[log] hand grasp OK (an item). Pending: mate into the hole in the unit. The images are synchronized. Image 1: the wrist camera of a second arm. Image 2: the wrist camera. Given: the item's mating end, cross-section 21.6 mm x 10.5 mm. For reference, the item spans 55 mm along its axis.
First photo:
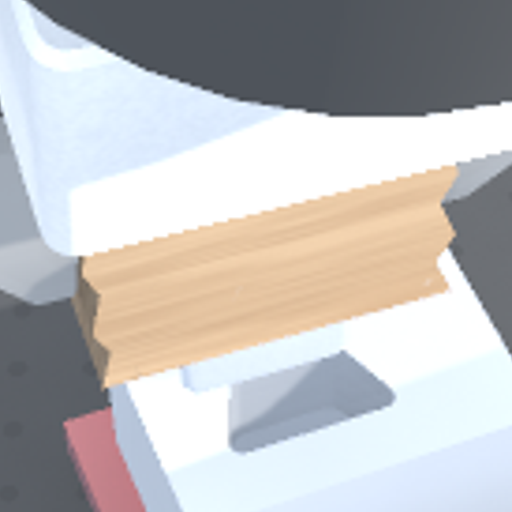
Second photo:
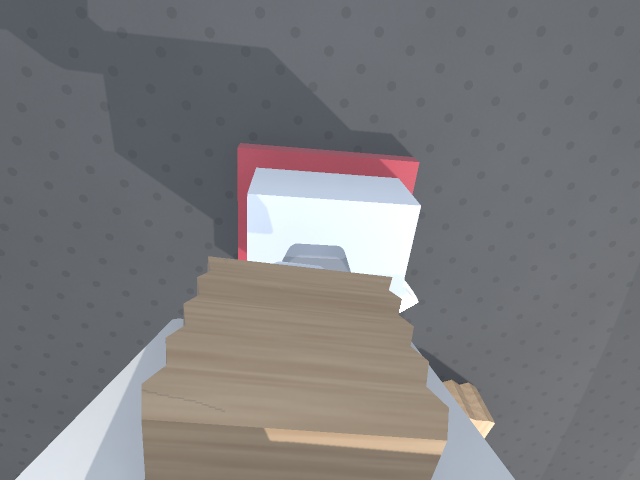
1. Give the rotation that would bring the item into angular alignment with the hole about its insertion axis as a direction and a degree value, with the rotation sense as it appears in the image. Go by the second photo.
anticlockwise 3 deg

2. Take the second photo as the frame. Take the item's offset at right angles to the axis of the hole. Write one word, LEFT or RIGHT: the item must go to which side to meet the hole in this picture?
RIGHT

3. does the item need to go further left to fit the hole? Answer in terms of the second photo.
no

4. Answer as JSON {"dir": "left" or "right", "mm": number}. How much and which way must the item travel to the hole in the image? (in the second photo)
{"dir": "right", "mm": 5.5}

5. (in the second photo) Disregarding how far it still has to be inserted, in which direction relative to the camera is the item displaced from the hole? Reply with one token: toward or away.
toward

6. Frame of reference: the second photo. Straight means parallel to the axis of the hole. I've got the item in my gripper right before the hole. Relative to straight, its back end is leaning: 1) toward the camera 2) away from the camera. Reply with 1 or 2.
1
